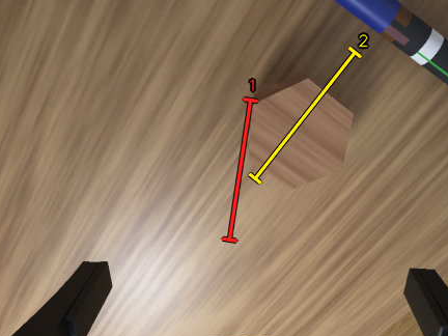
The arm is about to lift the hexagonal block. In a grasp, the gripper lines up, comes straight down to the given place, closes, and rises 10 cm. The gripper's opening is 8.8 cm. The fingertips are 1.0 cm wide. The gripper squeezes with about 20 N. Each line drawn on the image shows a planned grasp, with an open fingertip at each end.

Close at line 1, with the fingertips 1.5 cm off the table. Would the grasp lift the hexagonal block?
No
